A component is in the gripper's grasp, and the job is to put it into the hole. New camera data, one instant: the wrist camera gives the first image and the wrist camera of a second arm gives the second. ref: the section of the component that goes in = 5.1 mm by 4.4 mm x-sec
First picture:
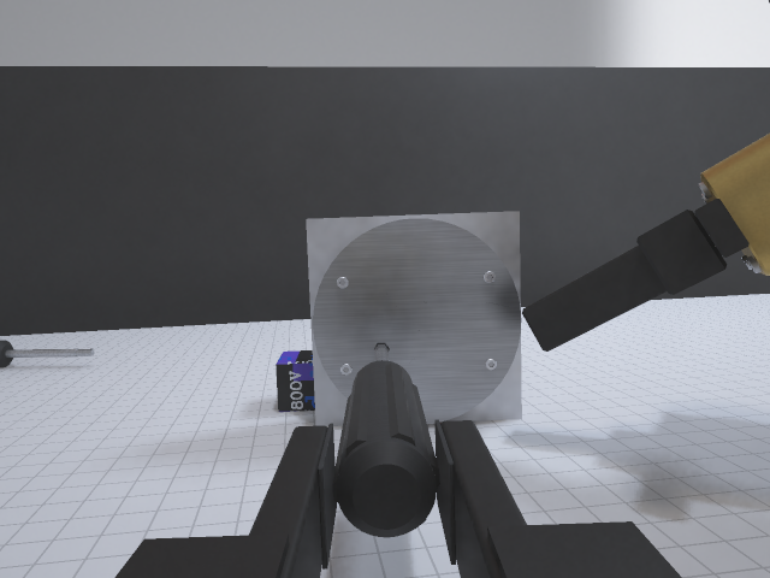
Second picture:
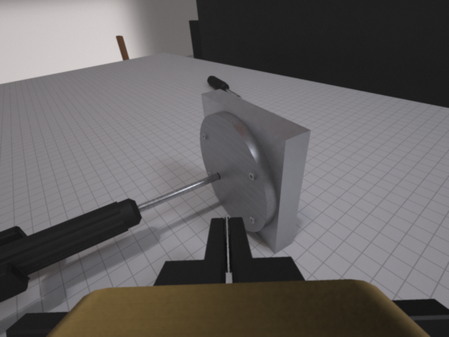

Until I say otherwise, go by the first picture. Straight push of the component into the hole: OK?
Yes. It's lined up and straight, so push it straight in.

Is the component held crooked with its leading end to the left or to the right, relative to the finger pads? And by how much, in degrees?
0°
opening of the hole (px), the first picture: (381, 349)
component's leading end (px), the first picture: (381, 349)
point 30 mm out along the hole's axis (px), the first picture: (382, 366)
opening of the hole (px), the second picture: (218, 175)
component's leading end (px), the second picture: (218, 176)
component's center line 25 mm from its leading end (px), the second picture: (186, 189)
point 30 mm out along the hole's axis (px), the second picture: (180, 191)
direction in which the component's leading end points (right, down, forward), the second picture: [0.86, -0.35, 0.38]
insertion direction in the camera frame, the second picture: [0.86, -0.35, 0.38]
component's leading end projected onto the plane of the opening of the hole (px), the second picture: (218, 175)
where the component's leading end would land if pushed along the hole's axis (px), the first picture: (381, 349)
